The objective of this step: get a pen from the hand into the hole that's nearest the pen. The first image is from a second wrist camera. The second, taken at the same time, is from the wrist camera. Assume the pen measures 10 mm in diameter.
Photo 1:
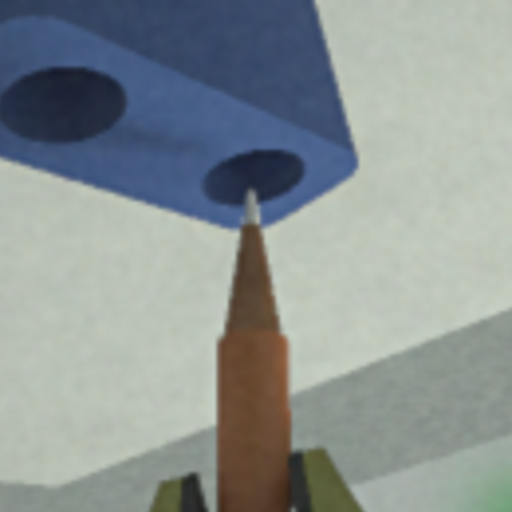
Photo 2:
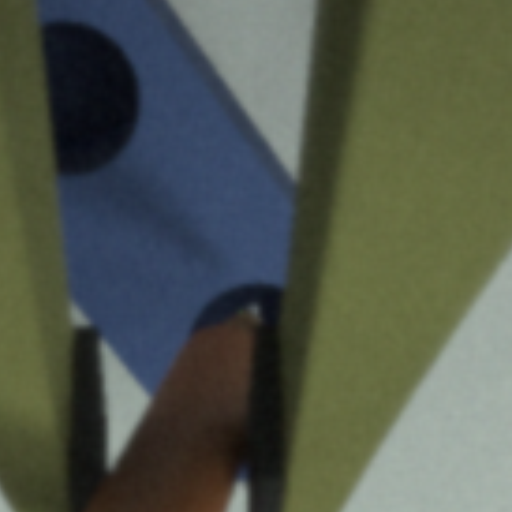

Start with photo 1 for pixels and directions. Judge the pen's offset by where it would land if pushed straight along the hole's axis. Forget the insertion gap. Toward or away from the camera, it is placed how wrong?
Too much toward the camera
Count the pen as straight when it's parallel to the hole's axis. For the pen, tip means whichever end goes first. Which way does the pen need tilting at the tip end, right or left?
Left
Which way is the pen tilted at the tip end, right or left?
Right
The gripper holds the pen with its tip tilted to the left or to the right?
The tip is tilted to the right.
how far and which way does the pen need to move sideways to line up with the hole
0.9 mm right
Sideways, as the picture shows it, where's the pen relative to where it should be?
Too far left
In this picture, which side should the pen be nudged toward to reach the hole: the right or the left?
It should be nudged toward the right.
